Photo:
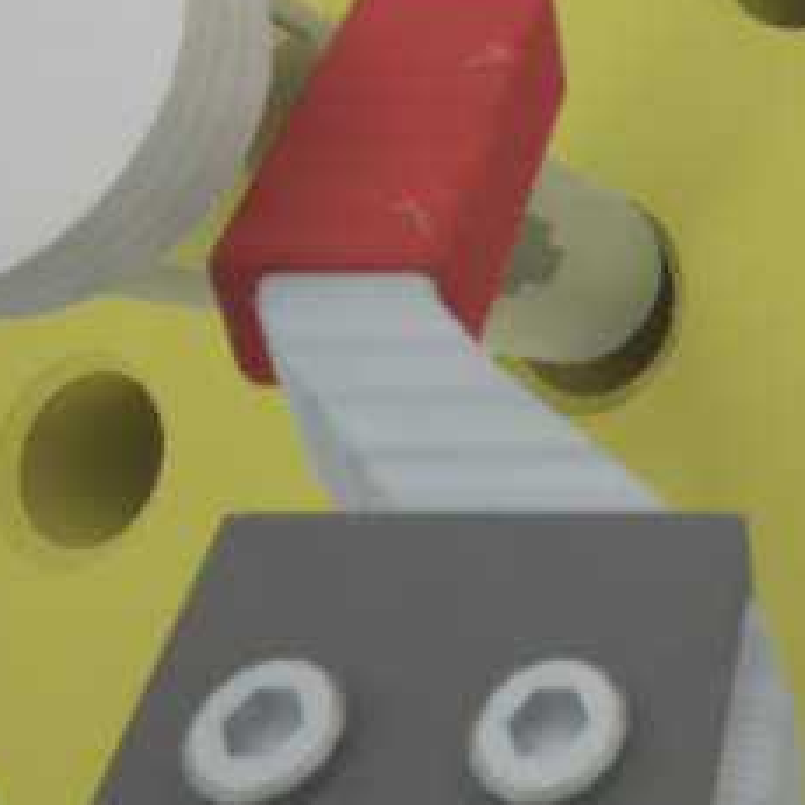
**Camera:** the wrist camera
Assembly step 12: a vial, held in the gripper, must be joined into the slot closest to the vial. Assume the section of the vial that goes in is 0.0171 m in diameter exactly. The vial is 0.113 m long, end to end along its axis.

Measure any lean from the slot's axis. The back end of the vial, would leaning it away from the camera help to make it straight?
Yes
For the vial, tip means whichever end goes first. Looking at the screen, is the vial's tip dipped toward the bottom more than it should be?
Yes
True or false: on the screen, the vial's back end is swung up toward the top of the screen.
True
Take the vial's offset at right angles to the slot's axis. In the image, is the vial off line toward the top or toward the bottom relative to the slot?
Toward the top
